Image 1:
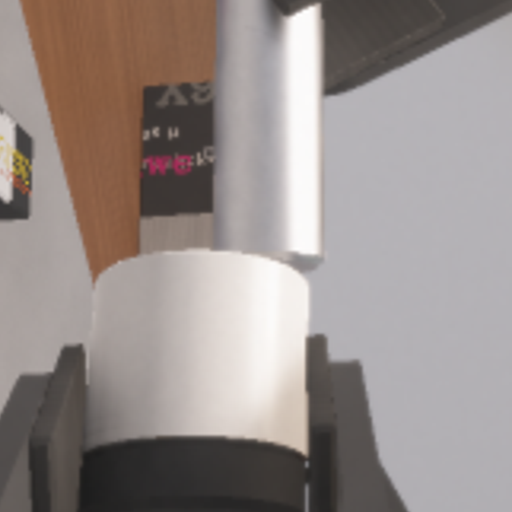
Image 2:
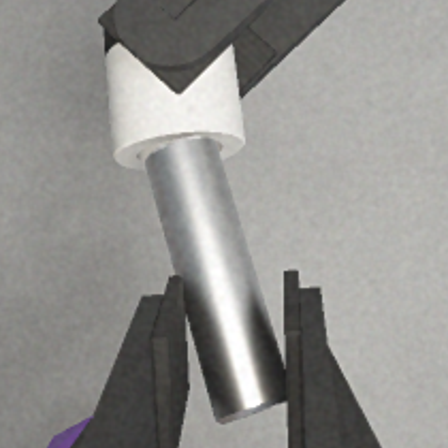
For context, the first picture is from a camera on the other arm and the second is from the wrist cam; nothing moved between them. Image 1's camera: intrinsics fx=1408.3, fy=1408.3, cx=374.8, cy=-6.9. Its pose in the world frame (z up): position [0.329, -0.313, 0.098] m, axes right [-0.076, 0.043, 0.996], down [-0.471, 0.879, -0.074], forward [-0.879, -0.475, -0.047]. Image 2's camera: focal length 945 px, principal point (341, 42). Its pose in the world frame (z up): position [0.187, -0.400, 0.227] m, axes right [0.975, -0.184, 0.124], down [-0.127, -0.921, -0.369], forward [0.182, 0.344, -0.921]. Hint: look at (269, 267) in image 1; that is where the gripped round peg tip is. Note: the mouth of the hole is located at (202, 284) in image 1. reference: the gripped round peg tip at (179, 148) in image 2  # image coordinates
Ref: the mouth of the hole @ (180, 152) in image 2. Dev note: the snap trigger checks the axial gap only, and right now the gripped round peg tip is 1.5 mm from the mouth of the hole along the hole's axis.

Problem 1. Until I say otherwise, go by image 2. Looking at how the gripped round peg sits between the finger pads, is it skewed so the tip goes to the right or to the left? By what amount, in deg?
16 degrees left
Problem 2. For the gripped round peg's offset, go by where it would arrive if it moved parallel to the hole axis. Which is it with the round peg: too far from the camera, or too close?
Too close to the camera, 7.0 mm.
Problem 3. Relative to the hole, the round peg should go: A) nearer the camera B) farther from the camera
B
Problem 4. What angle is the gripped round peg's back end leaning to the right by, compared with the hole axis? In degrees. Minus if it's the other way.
+10
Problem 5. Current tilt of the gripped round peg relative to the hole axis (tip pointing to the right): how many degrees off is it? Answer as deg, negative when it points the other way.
-10
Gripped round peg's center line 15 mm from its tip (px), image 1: (269, 128)
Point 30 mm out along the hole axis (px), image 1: (213, 31)
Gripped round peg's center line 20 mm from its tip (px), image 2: (214, 268)
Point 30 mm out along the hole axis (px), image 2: (199, 336)
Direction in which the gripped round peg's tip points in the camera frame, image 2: [-0.33, -0.88, 0.34]
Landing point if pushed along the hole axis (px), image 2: (178, 139)
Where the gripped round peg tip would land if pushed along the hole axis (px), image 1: (268, 281)
